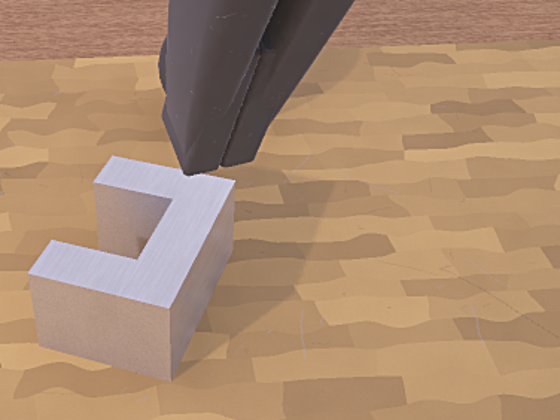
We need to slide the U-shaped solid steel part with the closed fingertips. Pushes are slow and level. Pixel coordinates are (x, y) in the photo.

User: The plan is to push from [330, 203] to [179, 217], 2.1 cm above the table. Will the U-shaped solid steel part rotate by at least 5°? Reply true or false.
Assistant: true
